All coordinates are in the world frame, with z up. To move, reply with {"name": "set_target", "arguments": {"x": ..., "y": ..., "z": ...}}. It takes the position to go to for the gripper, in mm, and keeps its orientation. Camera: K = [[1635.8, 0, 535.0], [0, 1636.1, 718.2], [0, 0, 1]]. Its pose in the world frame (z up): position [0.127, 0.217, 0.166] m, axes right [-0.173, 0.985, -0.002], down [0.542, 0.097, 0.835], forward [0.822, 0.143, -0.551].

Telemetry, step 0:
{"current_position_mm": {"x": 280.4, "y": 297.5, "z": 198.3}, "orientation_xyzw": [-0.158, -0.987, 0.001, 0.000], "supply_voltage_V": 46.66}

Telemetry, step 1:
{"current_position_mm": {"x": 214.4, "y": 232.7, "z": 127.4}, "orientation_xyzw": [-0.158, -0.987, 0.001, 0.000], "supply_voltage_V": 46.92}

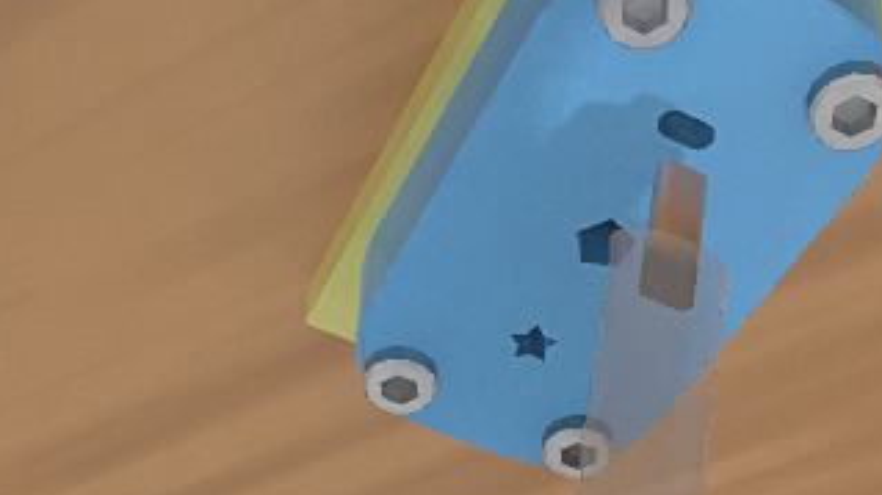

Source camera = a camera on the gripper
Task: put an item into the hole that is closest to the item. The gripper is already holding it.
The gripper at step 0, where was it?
{"x": 280.4, "y": 297.5, "z": 198.3}

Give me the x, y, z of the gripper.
{"x": 214.4, "y": 232.7, "z": 127.4}

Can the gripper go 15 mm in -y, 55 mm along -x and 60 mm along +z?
{"name": "set_target", "arguments": {"x": 159.4, "y": 217.7, "z": 187.4}}

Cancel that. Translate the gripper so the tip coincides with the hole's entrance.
{"name": "set_target", "arguments": {"x": 217.1, "y": 234.1, "z": 118.8}}
